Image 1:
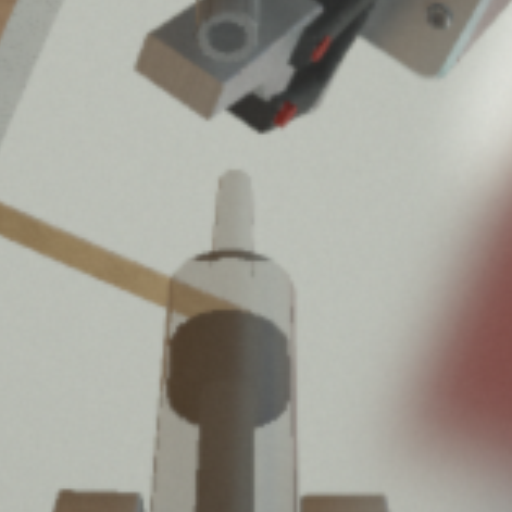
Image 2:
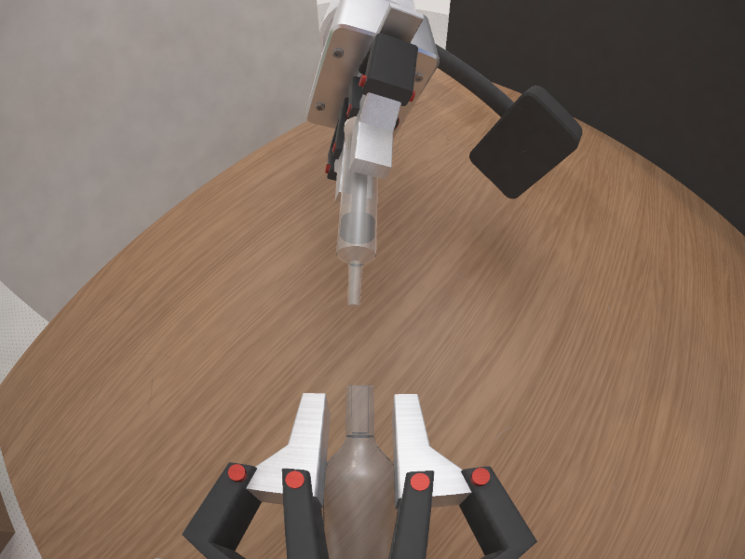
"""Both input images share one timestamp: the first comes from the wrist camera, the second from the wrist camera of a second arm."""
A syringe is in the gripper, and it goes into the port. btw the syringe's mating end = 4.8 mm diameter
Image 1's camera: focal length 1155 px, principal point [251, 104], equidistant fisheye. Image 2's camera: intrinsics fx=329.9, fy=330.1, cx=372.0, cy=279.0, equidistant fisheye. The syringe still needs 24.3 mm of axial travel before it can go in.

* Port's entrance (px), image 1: [227, 37]
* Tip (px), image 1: [235, 181]
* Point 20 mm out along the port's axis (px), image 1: [227, 140]
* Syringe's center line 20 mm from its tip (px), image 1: [230, 312]
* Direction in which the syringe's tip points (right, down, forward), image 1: [0.01, -0.62, 0.79]
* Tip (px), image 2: [353, 306]
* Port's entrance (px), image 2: [360, 385]
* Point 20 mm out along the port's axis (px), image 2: [360, 320]
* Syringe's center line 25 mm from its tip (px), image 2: [357, 235]
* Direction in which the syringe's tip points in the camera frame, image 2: [-0.02, 0.92, -0.38]
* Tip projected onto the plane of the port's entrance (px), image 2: [352, 385]
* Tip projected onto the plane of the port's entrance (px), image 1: [234, 53]
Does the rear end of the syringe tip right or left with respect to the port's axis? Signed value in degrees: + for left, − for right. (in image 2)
-1
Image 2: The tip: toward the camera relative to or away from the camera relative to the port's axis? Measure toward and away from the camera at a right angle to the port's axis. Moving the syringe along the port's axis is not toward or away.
Toward
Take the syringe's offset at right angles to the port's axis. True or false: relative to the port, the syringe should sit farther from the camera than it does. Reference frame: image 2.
True
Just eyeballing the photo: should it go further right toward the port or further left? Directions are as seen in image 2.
It should go further right.
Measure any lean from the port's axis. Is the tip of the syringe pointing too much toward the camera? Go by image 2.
Yes
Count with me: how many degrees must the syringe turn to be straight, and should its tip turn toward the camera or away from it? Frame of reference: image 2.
2 degrees, away from the camera.
